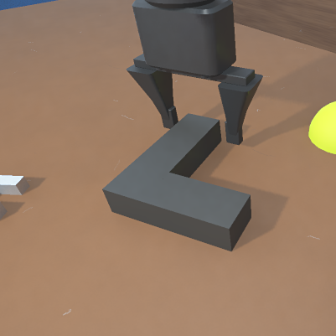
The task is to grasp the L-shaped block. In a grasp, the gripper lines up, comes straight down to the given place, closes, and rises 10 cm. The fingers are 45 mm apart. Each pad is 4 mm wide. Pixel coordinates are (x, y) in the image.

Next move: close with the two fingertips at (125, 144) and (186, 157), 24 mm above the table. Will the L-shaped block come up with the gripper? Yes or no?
No
